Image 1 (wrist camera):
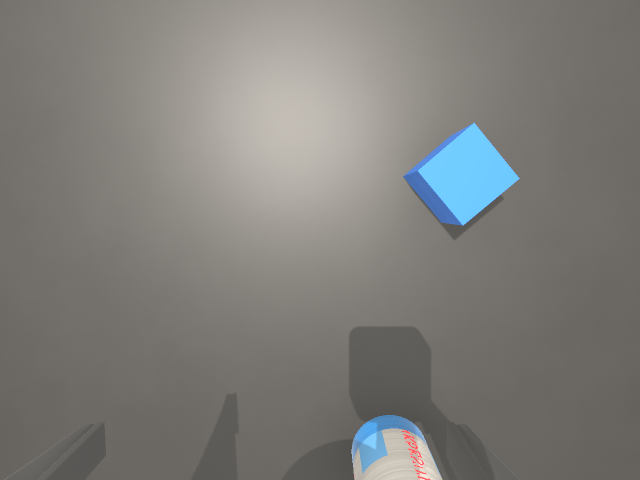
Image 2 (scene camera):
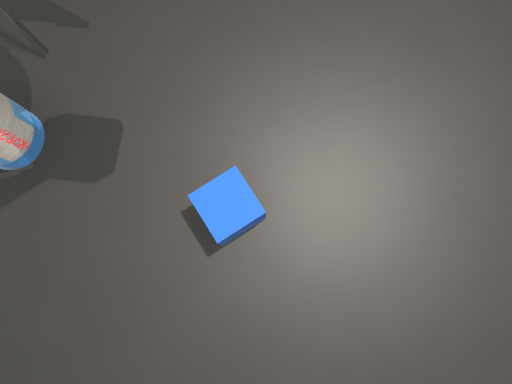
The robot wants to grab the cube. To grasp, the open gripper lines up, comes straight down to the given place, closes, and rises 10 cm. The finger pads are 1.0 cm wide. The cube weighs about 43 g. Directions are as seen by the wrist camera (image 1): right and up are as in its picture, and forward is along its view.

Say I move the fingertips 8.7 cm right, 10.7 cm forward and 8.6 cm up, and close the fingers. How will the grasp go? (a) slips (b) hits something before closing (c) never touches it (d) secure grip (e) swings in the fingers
d

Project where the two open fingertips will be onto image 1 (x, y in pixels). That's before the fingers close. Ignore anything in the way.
[376, 178] and [543, 177]
